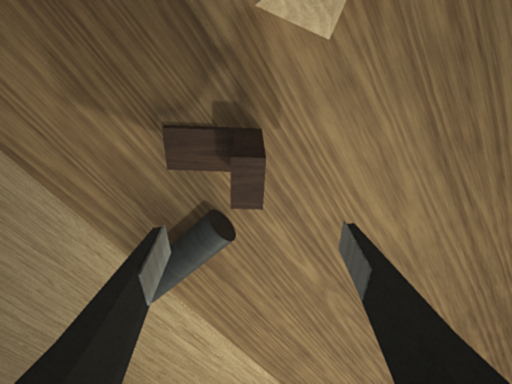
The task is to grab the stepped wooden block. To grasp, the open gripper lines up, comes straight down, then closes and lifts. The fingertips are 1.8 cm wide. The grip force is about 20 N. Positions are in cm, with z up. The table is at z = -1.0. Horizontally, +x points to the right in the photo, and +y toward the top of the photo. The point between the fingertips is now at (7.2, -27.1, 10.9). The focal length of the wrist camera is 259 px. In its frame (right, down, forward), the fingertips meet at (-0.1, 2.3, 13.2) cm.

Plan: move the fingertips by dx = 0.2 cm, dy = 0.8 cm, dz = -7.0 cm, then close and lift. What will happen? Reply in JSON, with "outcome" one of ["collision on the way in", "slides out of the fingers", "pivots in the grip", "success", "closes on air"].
{"outcome": "success"}
